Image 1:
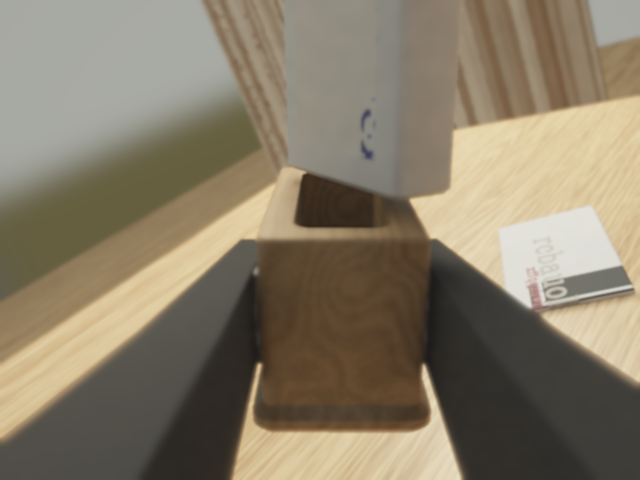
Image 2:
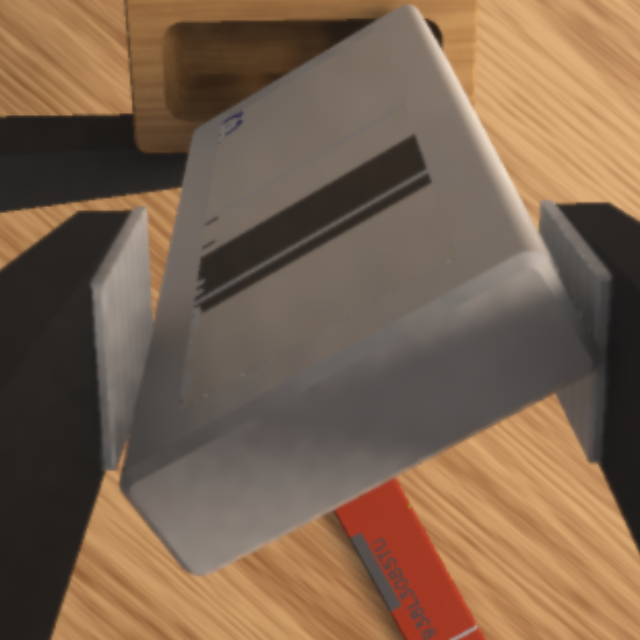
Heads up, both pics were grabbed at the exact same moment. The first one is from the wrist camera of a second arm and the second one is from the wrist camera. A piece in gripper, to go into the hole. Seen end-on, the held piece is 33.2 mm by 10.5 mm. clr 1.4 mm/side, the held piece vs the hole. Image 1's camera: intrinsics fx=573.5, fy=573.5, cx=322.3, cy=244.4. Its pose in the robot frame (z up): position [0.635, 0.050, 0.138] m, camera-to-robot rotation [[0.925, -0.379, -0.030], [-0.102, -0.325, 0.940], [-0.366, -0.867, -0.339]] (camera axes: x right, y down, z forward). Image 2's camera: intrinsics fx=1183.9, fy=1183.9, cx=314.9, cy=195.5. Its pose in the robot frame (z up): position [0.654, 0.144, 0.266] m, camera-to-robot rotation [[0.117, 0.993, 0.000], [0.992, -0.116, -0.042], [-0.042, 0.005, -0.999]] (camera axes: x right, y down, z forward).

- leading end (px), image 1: (359, 179)
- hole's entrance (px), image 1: (339, 194)
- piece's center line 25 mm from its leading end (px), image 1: (361, 13)
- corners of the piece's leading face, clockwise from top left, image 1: (291, 167), (333, 163), (446, 193), (397, 201)
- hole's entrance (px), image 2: (302, 70)
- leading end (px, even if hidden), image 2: (319, 99)
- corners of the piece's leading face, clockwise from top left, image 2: (197, 133), (408, 6), (442, 65), (234, 187)
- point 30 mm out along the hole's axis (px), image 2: (300, 146)
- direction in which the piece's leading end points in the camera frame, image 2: [-0.03, -0.36, 0.93]
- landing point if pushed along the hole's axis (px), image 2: (319, 95)
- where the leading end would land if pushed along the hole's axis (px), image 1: (359, 191)

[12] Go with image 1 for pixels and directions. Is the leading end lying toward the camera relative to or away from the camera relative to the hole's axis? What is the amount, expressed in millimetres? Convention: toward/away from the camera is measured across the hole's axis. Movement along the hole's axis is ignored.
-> away, 2 mm

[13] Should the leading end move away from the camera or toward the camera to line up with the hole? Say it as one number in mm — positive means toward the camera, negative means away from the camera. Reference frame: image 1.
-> 2

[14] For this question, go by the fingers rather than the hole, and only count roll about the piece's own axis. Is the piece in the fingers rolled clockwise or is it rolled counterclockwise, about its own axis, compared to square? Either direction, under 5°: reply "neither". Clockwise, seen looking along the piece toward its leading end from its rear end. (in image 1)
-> counterclockwise

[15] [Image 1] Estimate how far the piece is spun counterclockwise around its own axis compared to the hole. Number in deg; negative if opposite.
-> 30.4

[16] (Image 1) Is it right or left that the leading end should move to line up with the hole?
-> left

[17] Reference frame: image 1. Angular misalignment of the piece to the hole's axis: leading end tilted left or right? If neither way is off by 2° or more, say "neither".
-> neither

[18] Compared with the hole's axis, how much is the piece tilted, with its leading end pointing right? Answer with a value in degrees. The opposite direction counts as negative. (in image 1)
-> 0.4

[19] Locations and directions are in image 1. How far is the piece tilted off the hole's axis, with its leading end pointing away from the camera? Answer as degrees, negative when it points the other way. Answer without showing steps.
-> -1.5
